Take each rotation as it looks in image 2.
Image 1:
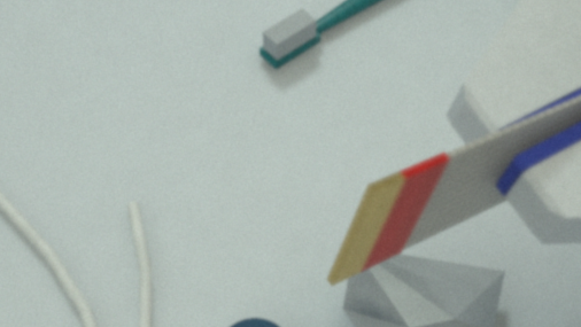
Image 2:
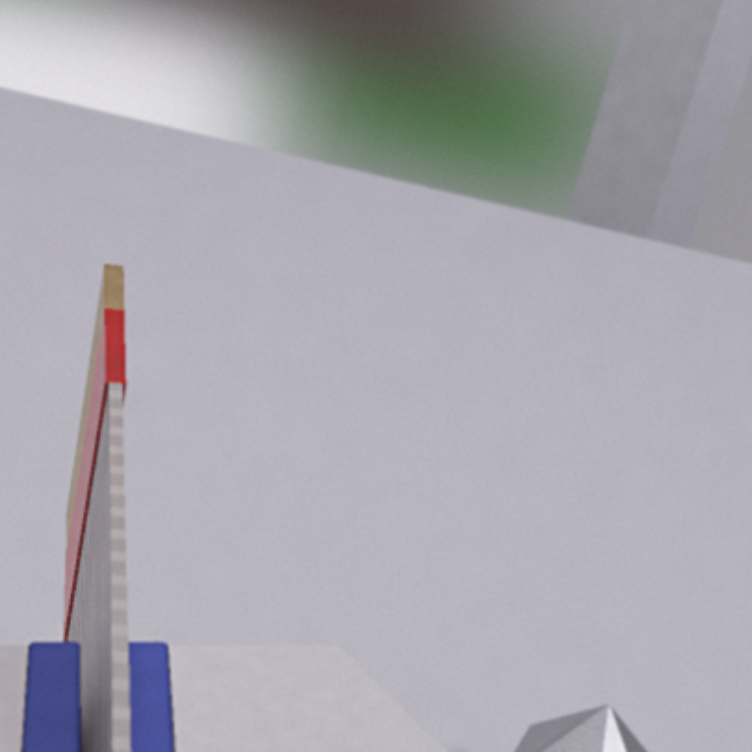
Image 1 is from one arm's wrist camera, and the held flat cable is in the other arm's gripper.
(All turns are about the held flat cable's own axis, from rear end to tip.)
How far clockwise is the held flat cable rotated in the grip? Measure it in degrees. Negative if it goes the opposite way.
7
